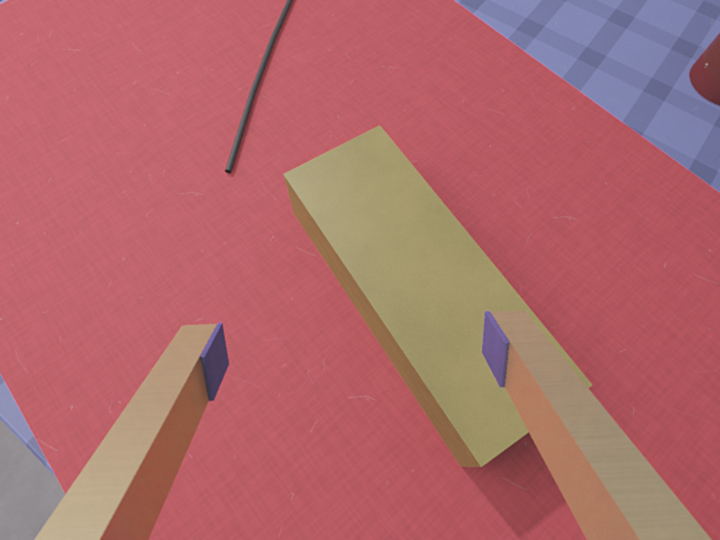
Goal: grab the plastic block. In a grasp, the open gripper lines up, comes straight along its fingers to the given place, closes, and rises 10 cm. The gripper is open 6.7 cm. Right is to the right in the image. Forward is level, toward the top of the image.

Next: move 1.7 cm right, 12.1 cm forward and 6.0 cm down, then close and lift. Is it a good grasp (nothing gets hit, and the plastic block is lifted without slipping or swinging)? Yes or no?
No

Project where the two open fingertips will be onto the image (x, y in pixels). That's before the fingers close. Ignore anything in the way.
[323, 130] and [460, 125]

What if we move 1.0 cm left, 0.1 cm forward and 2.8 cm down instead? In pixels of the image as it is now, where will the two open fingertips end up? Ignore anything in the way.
[219, 361] and [429, 351]

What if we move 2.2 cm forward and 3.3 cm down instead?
[260, 303] and [452, 294]
